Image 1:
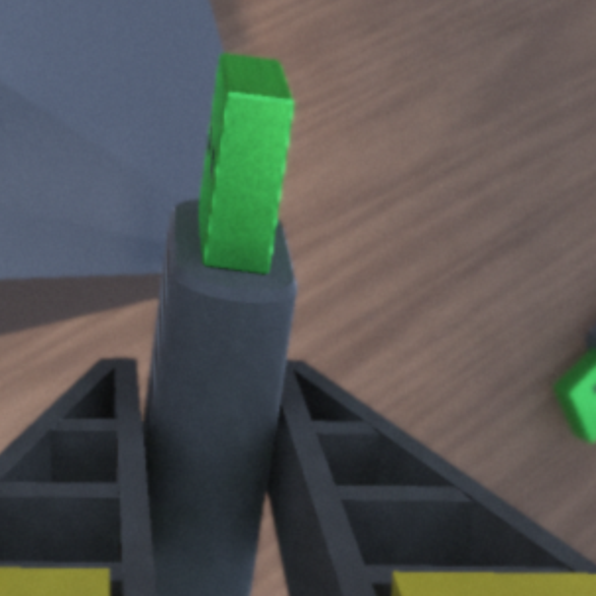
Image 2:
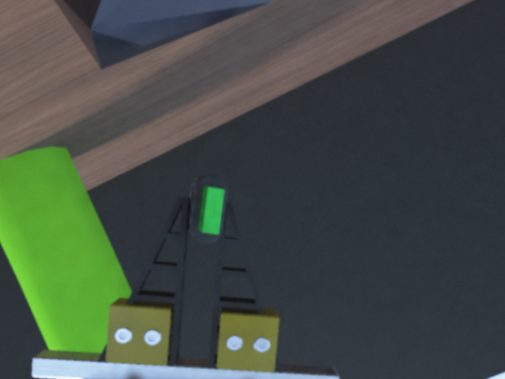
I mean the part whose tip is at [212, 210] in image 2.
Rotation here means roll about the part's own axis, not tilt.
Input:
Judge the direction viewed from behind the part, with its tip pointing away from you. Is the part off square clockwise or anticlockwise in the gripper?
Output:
Anticlockwise

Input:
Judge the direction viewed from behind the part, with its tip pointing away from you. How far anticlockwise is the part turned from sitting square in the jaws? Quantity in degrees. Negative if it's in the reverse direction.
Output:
3
